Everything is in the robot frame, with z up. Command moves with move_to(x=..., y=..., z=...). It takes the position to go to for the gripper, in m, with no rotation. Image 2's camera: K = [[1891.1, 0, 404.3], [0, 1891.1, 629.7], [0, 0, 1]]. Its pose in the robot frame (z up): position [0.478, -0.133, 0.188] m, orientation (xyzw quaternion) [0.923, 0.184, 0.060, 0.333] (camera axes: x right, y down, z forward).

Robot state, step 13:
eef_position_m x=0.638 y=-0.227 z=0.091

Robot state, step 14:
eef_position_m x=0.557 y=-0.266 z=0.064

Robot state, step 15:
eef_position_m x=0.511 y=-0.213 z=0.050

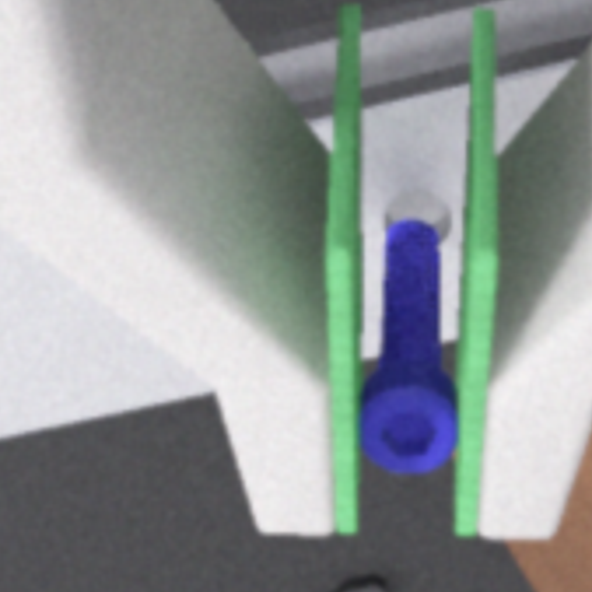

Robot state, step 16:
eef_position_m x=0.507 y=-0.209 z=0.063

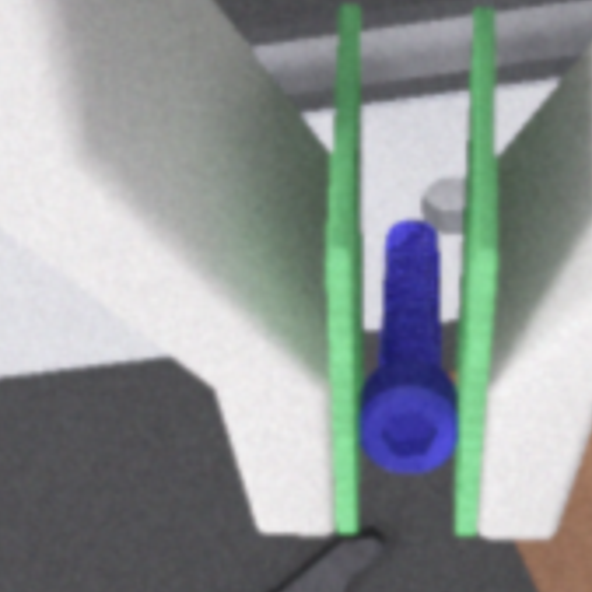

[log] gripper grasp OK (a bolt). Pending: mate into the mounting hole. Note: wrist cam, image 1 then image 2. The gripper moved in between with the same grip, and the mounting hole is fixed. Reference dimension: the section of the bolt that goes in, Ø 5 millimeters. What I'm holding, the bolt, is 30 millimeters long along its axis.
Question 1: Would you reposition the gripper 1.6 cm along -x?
move_to(x=0.491, y=-0.209, z=0.063)

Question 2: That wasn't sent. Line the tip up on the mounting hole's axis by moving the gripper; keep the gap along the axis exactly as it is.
move_to(x=0.512, y=-0.212, z=0.063)
